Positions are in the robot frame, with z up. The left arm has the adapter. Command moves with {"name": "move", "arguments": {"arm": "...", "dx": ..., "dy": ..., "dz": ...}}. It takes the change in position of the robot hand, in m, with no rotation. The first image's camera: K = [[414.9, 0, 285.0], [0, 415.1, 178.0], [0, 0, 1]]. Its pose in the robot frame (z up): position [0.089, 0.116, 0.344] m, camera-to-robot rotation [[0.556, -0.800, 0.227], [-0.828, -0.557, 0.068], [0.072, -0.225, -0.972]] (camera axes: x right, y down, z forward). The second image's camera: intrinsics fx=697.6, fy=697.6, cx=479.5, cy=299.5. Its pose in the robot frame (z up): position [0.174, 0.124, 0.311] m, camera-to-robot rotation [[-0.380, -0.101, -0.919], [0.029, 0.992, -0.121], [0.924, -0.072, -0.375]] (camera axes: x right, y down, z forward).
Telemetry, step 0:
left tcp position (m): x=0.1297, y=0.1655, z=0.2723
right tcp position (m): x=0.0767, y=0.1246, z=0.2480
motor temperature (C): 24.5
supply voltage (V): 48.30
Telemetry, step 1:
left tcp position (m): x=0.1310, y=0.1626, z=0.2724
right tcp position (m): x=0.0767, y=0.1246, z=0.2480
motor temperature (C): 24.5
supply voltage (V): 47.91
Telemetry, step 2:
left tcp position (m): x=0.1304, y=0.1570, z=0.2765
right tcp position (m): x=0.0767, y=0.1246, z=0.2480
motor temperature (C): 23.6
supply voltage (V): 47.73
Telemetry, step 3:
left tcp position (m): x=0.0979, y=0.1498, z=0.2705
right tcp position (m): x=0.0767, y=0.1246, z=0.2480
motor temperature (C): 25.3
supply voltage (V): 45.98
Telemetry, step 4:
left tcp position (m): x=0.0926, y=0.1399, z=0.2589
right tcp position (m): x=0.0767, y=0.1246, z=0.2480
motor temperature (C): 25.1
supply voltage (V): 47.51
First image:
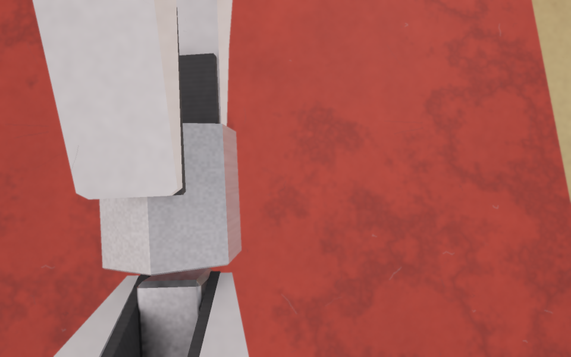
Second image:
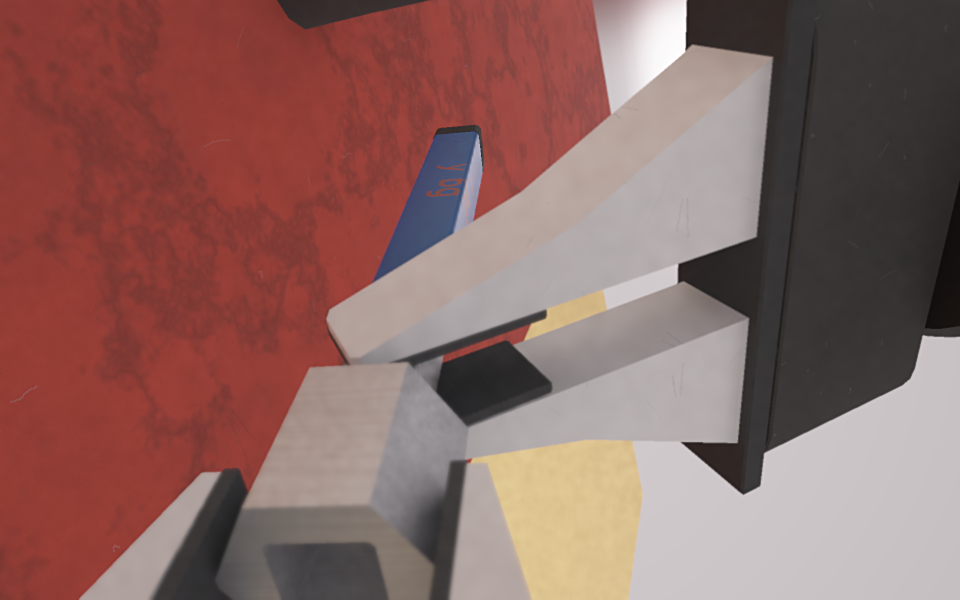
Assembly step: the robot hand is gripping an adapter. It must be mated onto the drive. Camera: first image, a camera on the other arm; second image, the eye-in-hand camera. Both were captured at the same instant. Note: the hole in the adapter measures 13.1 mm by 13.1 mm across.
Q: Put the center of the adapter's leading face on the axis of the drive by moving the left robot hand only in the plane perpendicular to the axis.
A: {"name": "move", "arguments": {"arm": "left", "dx": 0.0000, "dy": 0.0000, "dz": 0.0000}}
